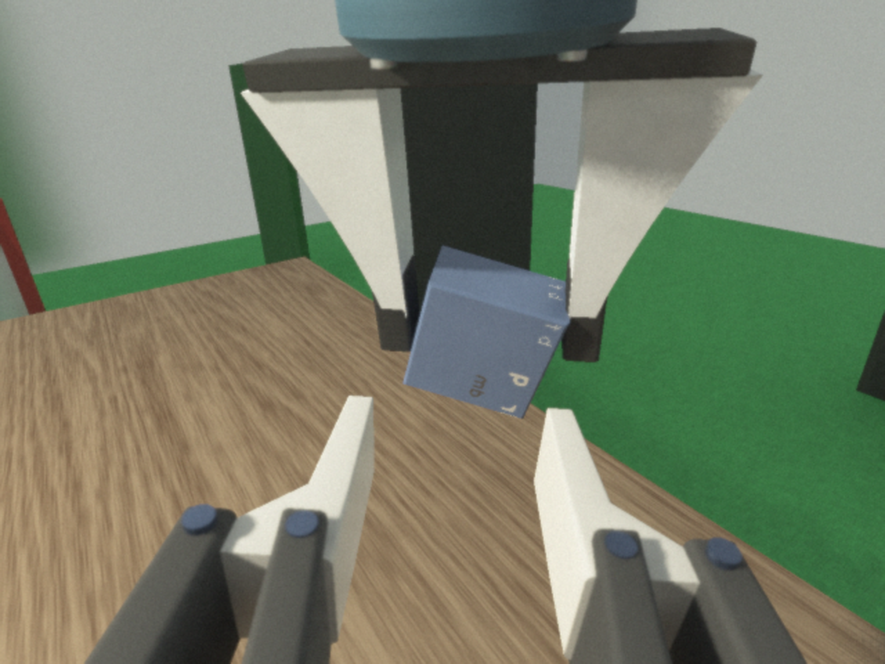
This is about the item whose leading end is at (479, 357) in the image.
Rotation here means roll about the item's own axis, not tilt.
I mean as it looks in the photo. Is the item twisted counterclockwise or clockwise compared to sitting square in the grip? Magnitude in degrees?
17 degrees clockwise
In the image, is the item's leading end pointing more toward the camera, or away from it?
toward
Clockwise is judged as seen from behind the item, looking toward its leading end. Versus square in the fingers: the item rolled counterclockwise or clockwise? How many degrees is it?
17 degrees counterclockwise
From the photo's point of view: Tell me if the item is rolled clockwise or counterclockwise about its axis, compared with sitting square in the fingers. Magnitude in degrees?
17 degrees clockwise
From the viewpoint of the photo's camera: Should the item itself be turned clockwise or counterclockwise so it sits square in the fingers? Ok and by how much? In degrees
17 degrees counterclockwise
